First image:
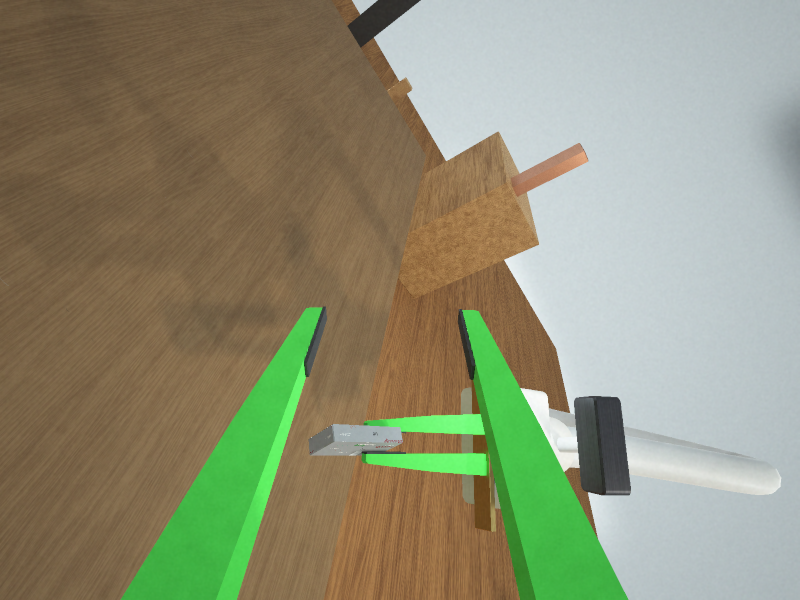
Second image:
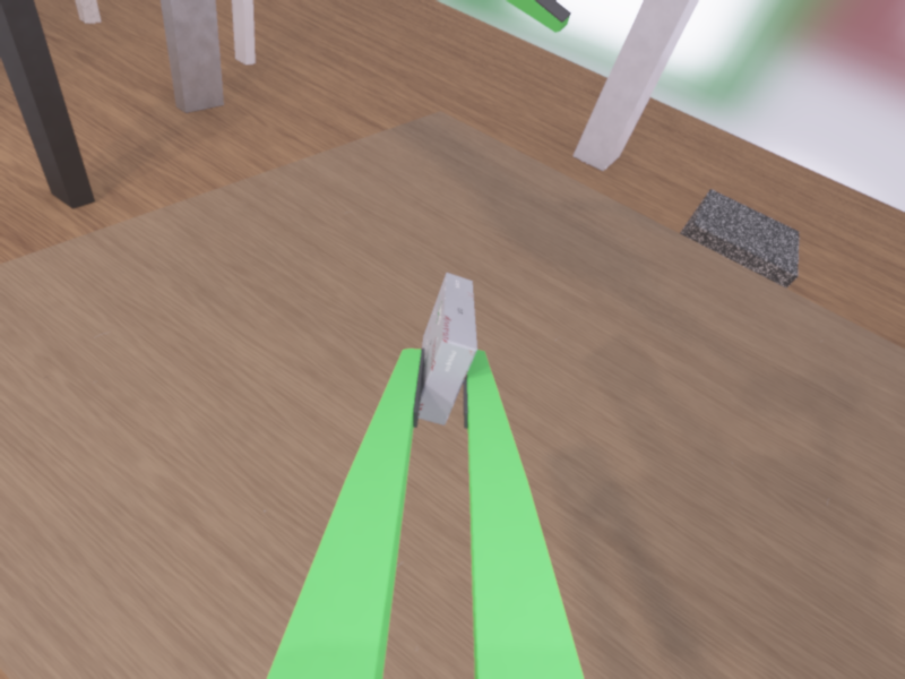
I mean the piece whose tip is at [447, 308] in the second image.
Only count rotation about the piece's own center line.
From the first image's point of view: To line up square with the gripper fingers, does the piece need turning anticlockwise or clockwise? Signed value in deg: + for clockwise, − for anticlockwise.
18.3

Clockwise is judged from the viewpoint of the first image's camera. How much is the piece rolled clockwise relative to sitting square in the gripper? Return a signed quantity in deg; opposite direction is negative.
-18.3
